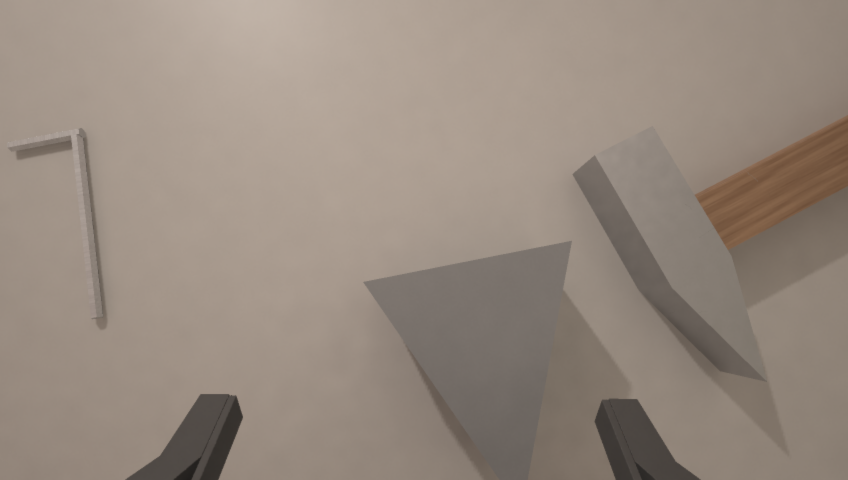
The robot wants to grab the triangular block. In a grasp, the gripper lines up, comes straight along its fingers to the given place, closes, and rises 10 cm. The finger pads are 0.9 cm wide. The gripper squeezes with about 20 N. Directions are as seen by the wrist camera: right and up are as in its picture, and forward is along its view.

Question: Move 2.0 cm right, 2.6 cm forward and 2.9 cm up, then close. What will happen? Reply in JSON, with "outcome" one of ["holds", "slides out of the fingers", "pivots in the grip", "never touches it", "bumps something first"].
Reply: {"outcome": "never touches it"}
